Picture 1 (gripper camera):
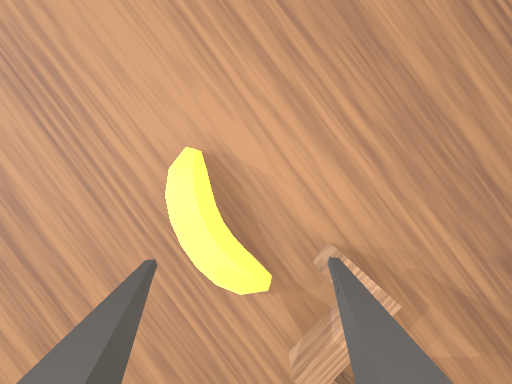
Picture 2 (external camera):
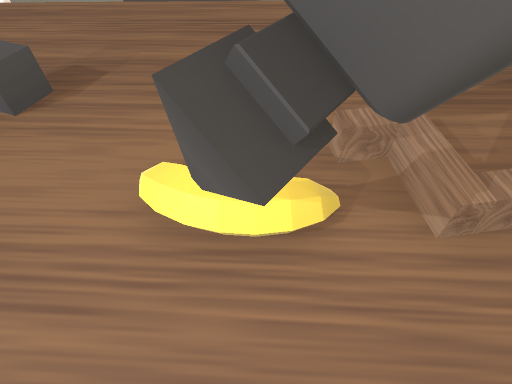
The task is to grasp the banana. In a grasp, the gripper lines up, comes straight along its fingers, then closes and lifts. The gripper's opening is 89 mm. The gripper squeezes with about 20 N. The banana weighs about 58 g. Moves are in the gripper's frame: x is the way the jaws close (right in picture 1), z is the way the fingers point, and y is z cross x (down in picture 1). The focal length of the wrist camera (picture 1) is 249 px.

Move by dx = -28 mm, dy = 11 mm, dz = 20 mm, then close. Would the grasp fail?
Yes

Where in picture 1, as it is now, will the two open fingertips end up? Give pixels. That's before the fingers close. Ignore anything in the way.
(125, 248) and (271, 246)

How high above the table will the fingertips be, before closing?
29 mm
